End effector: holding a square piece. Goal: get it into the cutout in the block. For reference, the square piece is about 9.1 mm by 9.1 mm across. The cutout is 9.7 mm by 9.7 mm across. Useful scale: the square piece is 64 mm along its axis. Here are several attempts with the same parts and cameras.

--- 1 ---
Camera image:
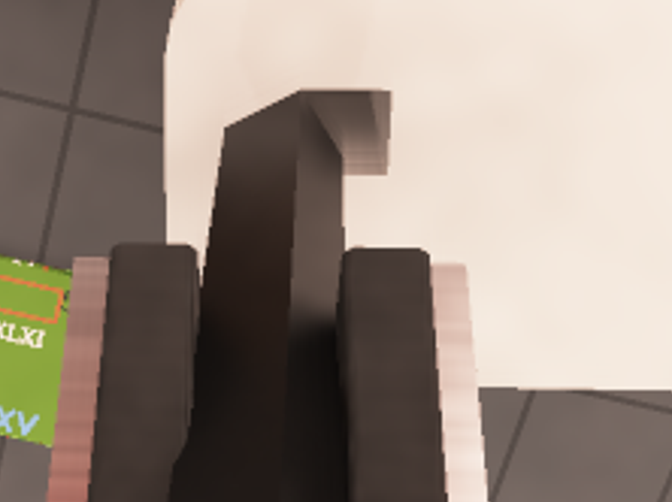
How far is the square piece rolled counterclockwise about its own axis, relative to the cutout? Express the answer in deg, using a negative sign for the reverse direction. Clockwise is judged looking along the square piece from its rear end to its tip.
+31
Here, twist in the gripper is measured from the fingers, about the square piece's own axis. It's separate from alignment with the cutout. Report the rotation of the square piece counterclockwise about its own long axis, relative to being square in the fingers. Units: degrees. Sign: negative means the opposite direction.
+31
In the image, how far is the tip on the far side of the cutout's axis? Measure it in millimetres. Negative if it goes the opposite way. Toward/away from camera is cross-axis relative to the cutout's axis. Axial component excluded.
-1
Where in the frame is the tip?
[284, 142]

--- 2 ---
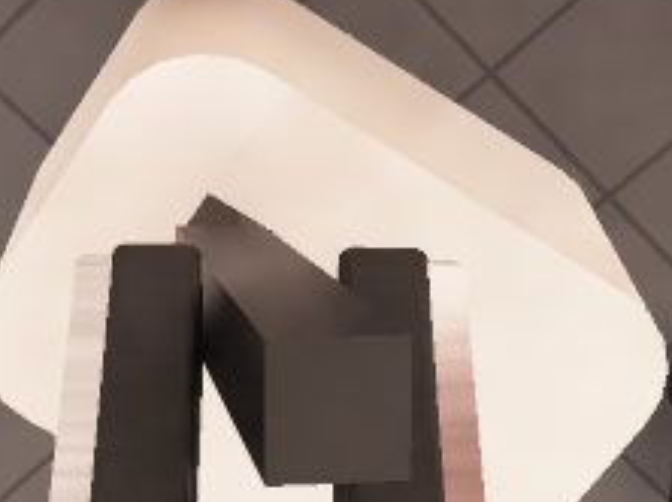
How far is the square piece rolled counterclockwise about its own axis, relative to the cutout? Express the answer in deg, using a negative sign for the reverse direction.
+32
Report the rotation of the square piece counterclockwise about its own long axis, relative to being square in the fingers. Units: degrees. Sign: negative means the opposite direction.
+1
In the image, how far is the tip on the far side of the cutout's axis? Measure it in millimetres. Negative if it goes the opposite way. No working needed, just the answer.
0
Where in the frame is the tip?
[219, 267]

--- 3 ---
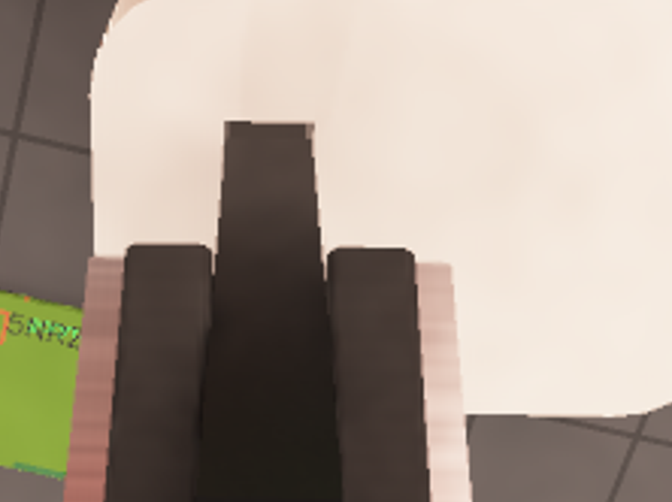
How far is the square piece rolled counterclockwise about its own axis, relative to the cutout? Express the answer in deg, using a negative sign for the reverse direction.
0
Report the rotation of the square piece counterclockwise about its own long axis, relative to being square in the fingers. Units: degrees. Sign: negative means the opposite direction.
0
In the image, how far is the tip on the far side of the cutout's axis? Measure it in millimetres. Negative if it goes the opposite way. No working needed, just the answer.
0
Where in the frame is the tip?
[268, 178]

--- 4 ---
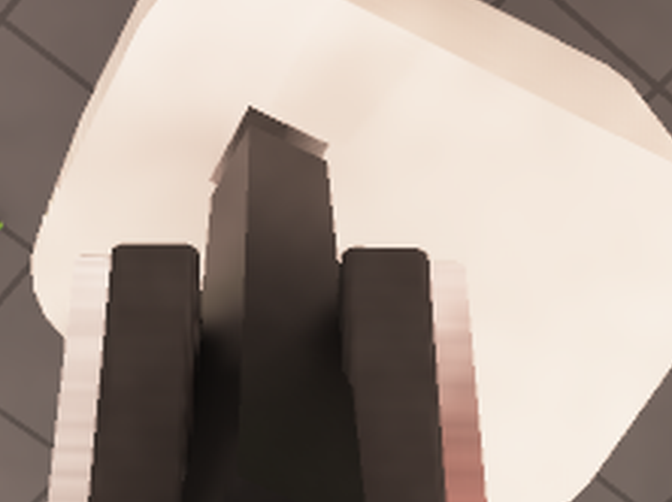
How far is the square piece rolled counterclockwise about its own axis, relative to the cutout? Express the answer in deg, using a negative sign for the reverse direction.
0
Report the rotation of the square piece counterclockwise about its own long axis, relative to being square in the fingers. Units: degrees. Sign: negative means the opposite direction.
-26
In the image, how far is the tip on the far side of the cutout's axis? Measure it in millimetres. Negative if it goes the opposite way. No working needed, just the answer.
0
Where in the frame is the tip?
[268, 178]

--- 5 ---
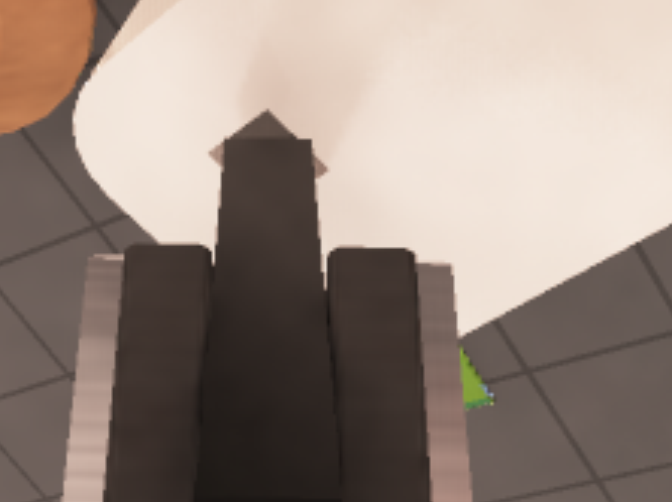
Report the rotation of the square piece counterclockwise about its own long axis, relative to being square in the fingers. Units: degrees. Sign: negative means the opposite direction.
+1
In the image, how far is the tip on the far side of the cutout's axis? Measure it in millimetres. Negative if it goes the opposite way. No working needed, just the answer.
-1
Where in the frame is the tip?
[267, 178]

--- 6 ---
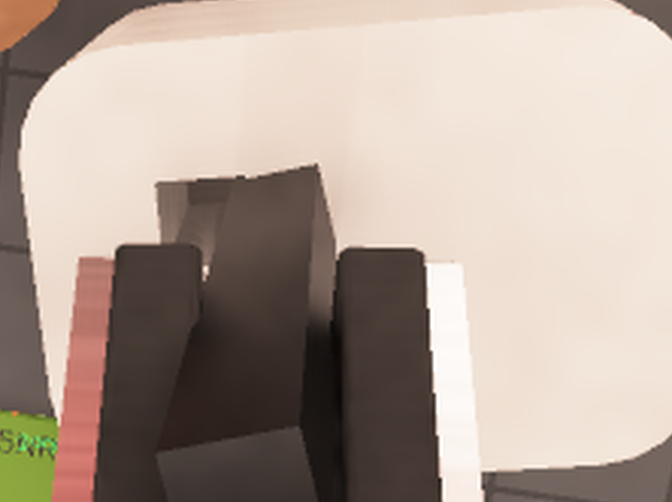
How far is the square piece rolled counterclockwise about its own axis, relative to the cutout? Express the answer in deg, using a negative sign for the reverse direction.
+8
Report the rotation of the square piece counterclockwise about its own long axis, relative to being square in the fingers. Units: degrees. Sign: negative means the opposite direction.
+14
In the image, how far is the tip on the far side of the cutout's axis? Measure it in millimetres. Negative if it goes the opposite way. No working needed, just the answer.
-3
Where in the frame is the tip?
[285, 212]

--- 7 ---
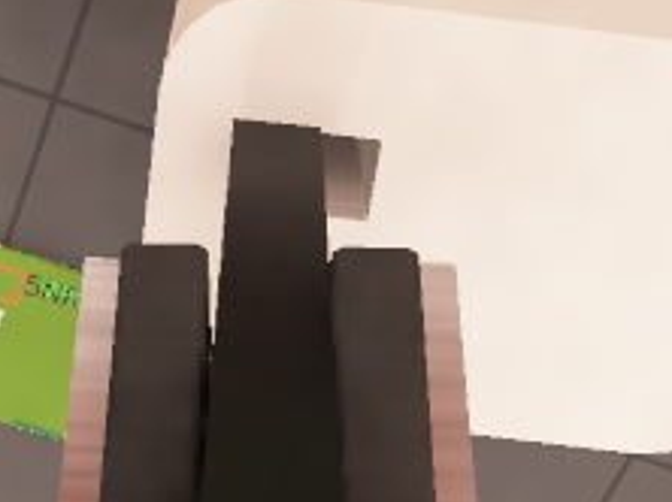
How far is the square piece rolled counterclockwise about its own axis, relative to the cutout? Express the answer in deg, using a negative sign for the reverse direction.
+1
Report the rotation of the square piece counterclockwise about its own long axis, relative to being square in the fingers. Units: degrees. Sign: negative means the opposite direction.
-5
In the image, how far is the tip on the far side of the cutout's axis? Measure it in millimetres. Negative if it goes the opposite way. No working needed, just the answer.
-3
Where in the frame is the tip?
[272, 162]

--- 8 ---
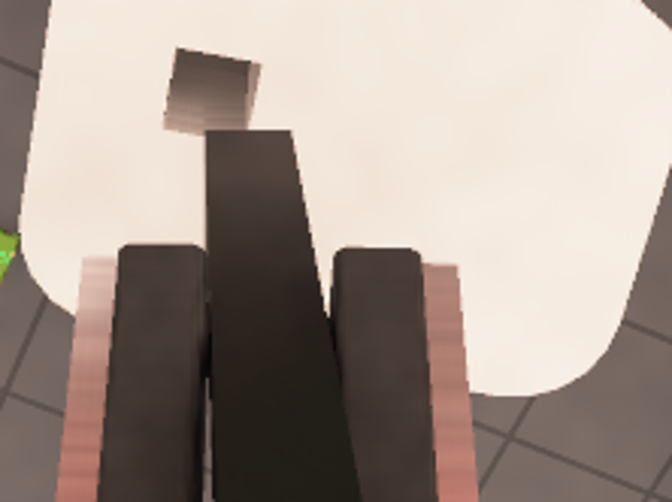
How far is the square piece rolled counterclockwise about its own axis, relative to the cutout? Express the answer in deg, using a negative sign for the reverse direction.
+10
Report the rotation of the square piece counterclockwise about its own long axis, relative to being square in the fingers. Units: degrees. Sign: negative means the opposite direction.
0
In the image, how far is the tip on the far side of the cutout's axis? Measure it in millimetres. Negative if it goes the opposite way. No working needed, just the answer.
+4
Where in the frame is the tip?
[247, 170]
